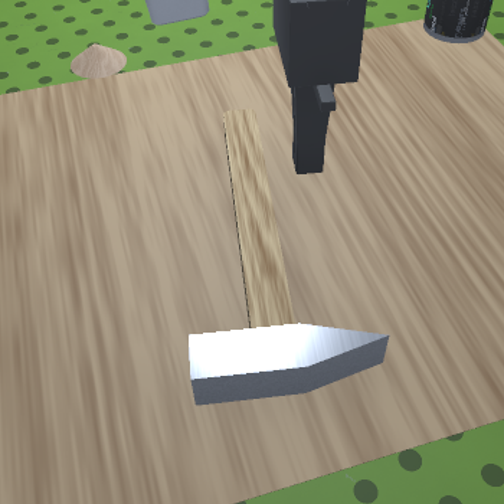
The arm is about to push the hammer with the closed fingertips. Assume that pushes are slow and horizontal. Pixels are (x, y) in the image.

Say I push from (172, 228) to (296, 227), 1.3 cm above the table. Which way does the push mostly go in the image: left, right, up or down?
right

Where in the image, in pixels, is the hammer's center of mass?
(268, 341)

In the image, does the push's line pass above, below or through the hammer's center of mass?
Above it

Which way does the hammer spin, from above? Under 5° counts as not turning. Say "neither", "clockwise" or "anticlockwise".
clockwise
